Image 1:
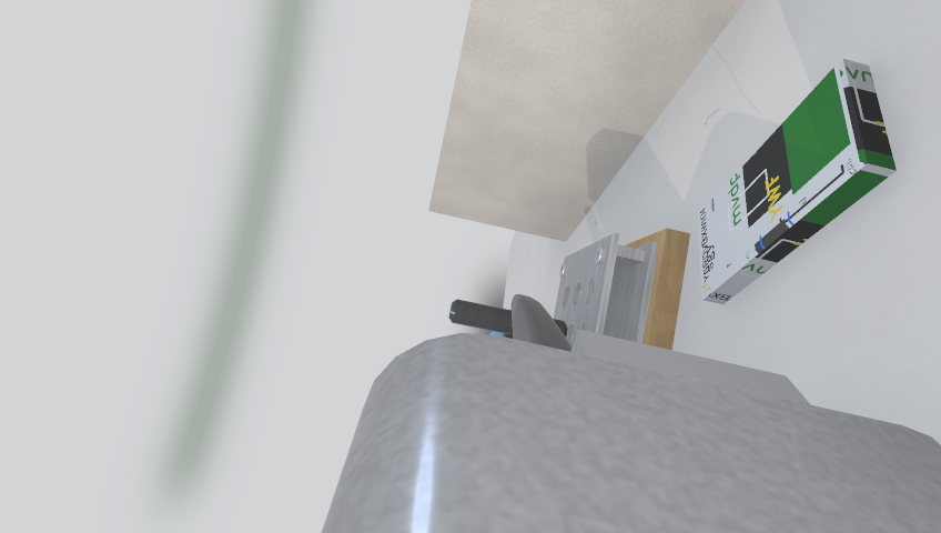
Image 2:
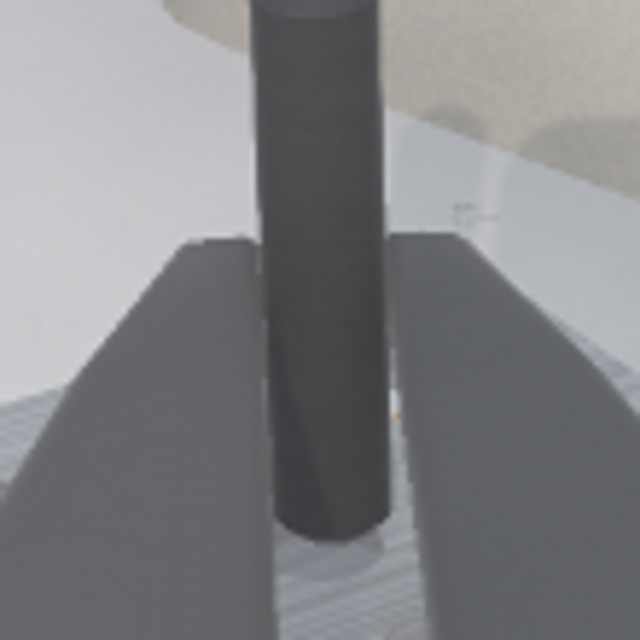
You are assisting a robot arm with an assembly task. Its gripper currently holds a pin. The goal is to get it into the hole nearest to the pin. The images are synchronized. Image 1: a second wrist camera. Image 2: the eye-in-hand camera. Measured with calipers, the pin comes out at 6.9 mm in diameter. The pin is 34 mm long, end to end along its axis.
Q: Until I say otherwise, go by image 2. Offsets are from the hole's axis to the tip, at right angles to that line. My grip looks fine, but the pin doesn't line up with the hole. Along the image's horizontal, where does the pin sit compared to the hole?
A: To the right of it.
